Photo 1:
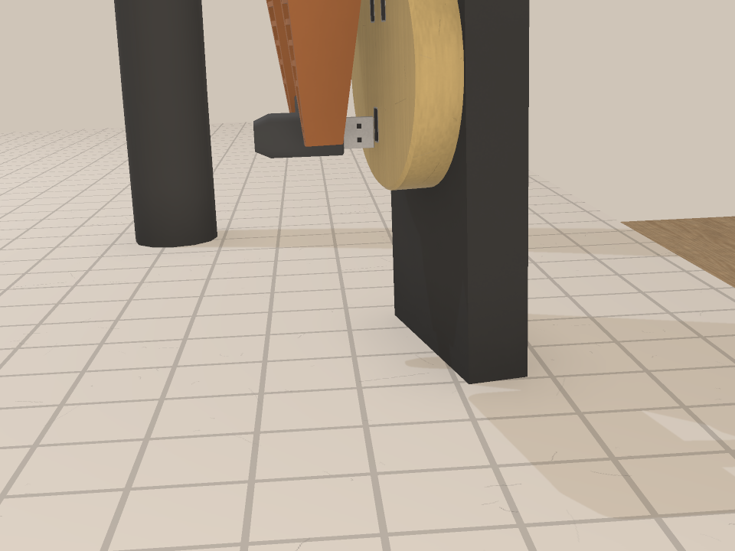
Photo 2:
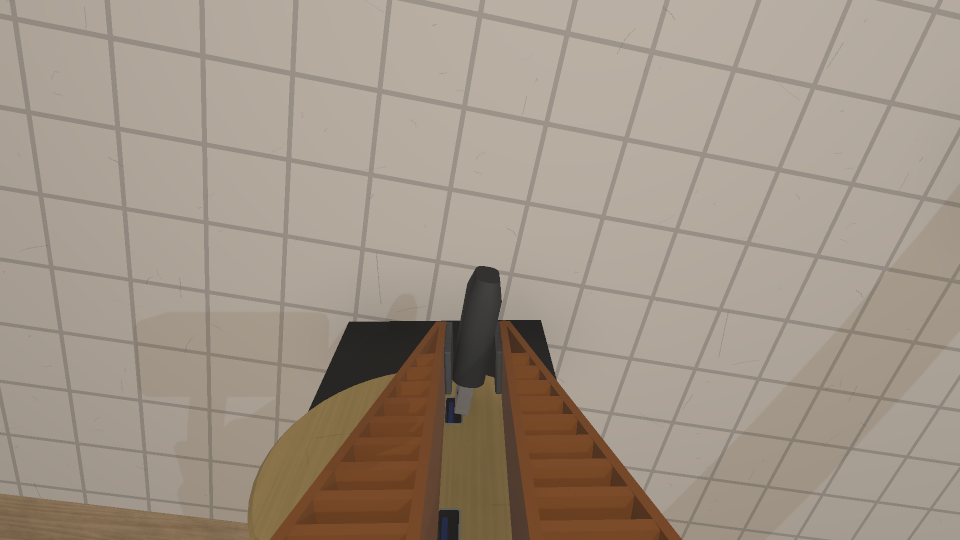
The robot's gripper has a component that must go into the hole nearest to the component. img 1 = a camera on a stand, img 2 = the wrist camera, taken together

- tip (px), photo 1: (373,131)
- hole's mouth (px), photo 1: (376,124)
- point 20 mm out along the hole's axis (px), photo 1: (325,127)
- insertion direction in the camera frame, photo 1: [0.97, -0.10, 0.24]
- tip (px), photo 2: (461,402)
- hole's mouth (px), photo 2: (453,410)
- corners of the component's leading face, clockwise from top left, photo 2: (455,390), (468,392), (468,415), (454,413)
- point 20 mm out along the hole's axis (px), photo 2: (452,356)
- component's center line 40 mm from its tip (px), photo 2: (483,294)
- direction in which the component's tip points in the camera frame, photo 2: [-0.18, 0.91, 0.39]
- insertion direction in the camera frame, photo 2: [0.00, 0.92, 0.39]
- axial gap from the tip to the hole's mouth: 0.5 mm
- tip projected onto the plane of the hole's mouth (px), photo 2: (461,404)
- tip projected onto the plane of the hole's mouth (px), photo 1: (374,131)

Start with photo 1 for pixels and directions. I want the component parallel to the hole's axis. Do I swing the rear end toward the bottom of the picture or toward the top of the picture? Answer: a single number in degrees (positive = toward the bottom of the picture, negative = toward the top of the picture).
1

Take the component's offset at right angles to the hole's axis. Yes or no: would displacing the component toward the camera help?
Yes

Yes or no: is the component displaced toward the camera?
No

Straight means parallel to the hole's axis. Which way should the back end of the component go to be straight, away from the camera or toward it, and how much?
Toward the camera, 10 degrees.
